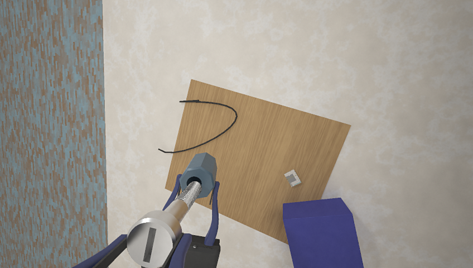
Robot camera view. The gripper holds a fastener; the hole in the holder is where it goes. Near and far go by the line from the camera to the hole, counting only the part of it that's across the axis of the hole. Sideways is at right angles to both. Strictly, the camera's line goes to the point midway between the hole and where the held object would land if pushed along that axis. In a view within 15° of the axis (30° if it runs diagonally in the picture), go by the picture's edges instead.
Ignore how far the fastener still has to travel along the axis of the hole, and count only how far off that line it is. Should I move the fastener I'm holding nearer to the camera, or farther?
I should move it nearer.
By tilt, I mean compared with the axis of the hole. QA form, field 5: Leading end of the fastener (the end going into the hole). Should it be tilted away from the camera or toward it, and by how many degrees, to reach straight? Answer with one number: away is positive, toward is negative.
-5°
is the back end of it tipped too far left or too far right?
left
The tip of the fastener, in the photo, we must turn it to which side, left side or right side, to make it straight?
left
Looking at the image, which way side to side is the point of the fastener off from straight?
Right
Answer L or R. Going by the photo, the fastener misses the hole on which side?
R
